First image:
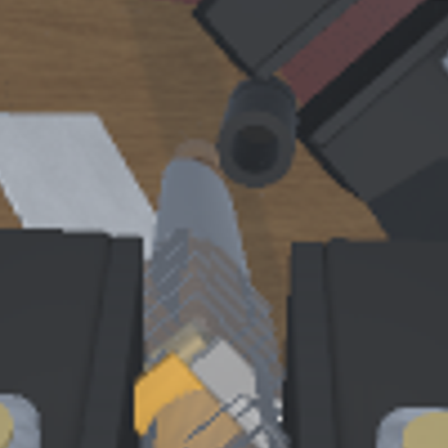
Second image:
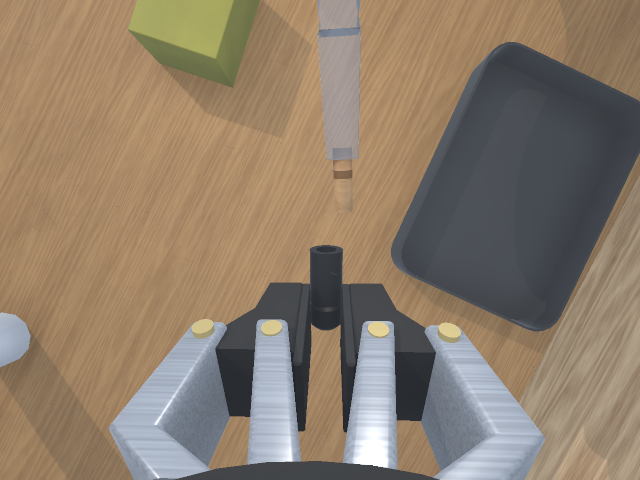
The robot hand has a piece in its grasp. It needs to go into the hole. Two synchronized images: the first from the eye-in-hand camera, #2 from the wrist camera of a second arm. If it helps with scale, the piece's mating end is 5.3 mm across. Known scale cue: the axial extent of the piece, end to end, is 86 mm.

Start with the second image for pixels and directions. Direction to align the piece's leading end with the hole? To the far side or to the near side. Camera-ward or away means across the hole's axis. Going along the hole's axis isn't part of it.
Near side
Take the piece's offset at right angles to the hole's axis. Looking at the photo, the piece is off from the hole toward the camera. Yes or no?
No
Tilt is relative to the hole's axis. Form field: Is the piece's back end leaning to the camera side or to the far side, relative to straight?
The back end leans 5° to the camera side.
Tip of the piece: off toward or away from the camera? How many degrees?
Away, 5°
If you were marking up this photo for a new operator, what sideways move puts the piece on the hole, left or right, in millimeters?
Left, 4.9 mm
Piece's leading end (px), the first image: (195, 160)
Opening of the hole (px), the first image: (255, 149)
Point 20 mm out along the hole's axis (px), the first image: (246, 195)
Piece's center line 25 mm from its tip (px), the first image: (199, 221)
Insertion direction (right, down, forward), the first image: [0.07, -0.17, 0.98]
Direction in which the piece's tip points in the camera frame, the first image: [-0.03, -0.15, 0.99]
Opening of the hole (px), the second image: (326, 249)
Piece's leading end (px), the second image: (343, 211)
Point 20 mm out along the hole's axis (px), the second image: (326, 178)
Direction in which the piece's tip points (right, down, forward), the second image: [0.05, 0.94, 0.33]
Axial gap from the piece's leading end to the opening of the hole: 10.5 mm
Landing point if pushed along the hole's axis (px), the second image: (343, 245)
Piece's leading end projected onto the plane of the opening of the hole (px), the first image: (203, 138)
